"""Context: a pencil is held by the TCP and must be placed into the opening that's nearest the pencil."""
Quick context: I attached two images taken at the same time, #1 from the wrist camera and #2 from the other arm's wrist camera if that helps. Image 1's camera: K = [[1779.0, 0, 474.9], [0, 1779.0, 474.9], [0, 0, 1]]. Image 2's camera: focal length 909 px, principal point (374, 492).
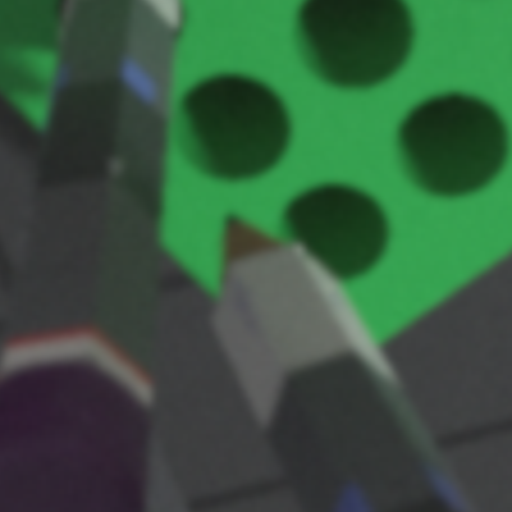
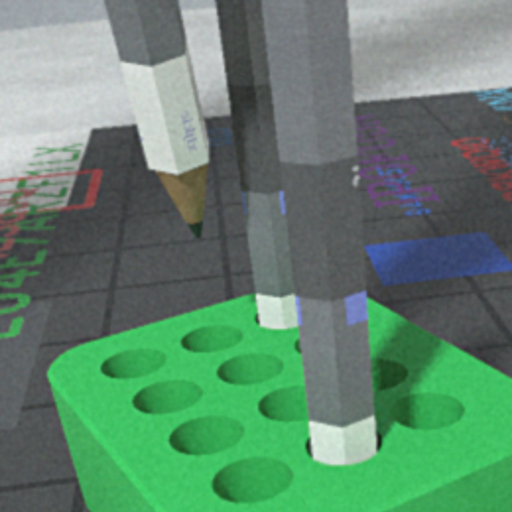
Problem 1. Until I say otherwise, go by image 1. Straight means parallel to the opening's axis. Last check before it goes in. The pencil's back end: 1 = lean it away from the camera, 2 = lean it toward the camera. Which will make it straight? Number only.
1
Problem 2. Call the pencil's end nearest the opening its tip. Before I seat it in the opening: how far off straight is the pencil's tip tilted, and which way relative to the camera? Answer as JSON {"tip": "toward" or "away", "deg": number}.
{"tip": "away", "deg": 2}
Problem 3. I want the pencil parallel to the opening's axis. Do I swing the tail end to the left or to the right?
Left
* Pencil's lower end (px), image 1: (229, 218)
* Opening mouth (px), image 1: (232, 128)
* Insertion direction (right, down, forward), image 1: [-0.10, -0.60, 0.79]
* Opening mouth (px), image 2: (212, 338)
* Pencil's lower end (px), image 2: (198, 236)
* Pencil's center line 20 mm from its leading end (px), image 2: (168, 111)
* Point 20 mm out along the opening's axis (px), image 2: (191, 218)
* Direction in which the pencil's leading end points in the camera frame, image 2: [0.06, 0.64, 0.76]
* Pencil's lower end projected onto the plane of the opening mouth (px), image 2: (216, 338)
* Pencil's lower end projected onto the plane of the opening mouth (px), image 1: (231, 121)
